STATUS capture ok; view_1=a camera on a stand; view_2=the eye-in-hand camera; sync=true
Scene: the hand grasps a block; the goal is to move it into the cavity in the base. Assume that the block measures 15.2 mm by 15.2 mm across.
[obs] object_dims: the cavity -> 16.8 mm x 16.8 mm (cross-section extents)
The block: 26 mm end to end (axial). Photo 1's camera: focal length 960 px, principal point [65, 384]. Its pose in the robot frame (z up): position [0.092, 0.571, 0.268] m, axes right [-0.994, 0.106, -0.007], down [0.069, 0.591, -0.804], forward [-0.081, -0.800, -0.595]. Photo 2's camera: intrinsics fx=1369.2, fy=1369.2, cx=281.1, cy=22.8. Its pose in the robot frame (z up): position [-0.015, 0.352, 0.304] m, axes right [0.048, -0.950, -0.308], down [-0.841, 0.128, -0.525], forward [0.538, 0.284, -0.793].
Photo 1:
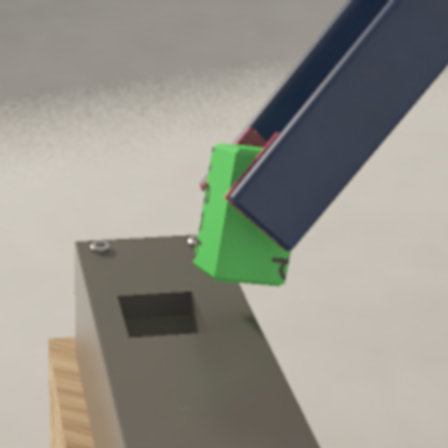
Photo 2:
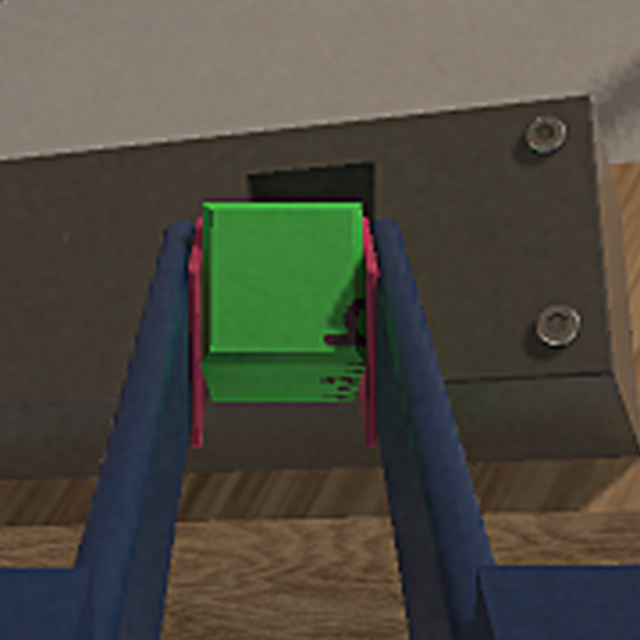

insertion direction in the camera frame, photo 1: [0.01, 0.80, 0.60]
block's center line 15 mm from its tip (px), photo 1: [249, 205]
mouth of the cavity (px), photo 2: [307, 230]
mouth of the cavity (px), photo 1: [161, 313]
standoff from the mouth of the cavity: 7.8 mm
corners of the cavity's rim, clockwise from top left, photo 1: [116, 295], [192, 291], [209, 332], [128, 338]
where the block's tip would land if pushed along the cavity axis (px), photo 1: [233, 308]
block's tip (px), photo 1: [237, 277]
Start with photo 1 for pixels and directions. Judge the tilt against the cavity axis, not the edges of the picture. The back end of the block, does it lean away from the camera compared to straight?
Yes
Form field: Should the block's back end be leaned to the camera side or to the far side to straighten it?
The back end should be leaned 20° to the camera side.
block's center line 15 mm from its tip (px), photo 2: [282, 304]
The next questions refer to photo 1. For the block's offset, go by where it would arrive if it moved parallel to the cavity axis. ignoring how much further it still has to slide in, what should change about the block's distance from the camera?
make it closer
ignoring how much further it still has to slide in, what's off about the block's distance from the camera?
it's too far
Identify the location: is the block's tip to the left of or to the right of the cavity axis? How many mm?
right, 15.1 mm
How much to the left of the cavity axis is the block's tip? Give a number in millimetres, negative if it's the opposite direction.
-15.1
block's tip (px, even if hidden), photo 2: [282, 332]
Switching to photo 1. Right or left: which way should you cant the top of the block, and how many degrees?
Left, 4 degrees
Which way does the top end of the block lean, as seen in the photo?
Right
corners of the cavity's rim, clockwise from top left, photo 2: [246, 174], [375, 161], [373, 290], [237, 300]
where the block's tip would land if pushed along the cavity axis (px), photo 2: [303, 355]
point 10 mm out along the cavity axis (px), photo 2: [281, 195]
